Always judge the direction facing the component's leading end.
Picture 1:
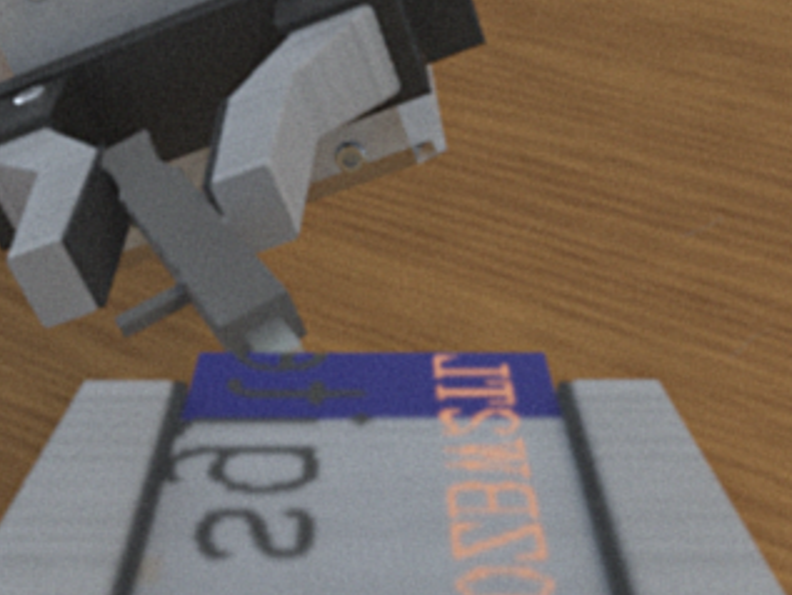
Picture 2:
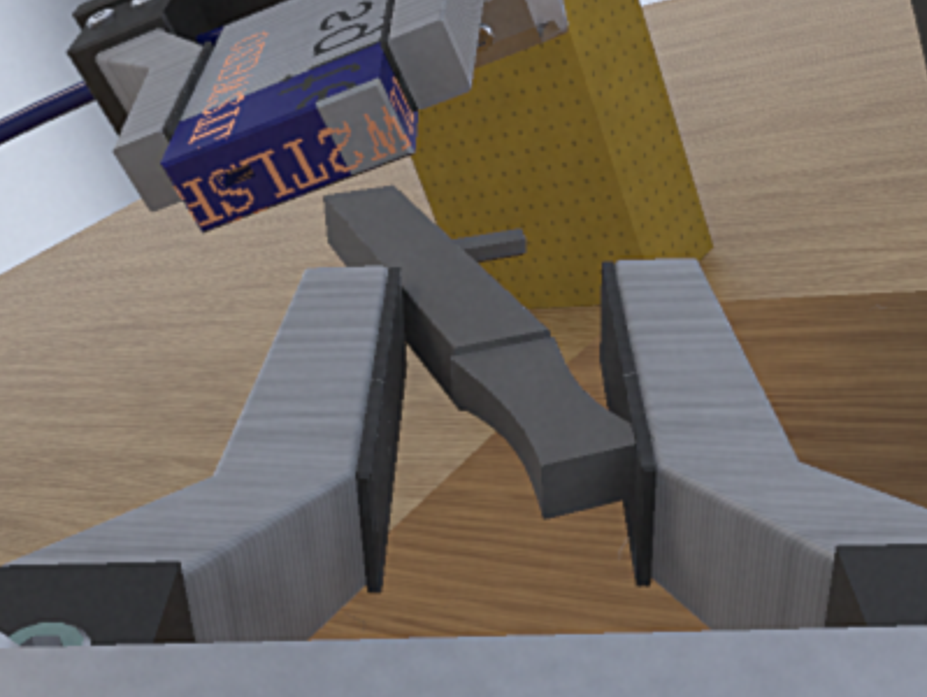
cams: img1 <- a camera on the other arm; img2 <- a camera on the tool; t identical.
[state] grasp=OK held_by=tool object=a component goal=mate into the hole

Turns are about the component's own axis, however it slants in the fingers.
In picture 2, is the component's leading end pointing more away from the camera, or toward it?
Away

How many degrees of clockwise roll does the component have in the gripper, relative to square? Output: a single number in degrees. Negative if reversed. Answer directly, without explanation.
1

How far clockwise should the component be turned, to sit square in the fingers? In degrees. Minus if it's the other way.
-1
